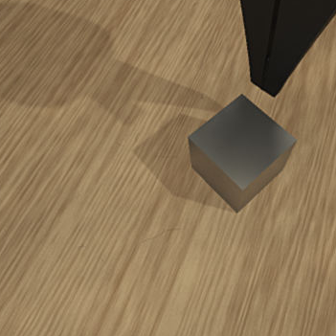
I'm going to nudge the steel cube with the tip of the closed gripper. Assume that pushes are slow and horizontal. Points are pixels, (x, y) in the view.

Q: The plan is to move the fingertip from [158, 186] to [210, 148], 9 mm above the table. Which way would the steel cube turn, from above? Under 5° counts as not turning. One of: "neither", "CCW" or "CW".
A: CW
